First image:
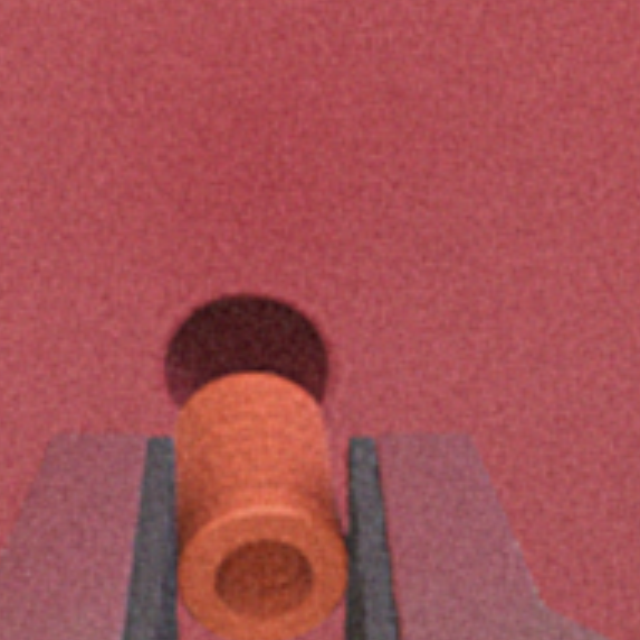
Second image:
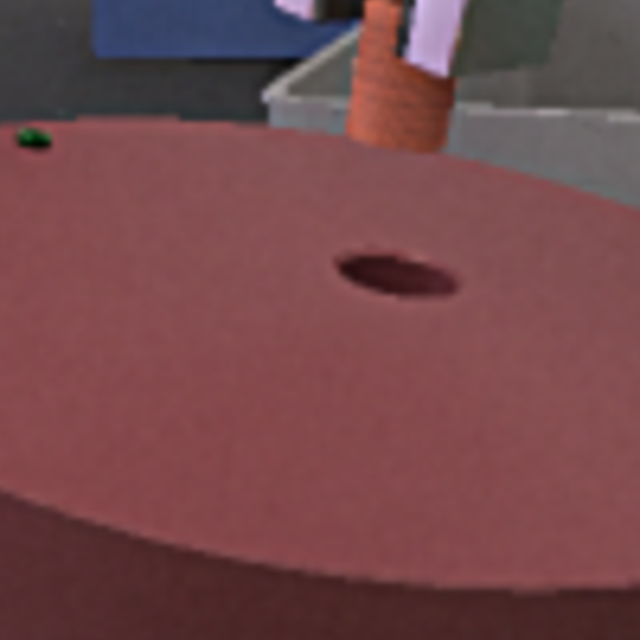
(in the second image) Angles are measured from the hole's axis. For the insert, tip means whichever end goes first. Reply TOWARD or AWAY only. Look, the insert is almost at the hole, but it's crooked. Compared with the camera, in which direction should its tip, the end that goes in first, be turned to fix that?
AWAY
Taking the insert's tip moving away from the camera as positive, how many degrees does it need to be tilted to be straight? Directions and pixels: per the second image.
6°
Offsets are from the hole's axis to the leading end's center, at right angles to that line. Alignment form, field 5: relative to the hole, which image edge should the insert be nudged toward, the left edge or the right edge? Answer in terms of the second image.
Right edge
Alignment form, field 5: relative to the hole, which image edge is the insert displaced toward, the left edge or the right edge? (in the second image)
Left edge
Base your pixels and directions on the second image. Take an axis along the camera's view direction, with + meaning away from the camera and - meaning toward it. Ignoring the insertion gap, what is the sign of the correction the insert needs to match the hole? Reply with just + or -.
+
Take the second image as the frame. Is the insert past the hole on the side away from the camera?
No
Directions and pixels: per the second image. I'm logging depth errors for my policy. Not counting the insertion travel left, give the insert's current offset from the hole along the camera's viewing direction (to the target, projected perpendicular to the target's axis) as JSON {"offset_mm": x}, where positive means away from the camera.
{"offset_mm": -2.7}
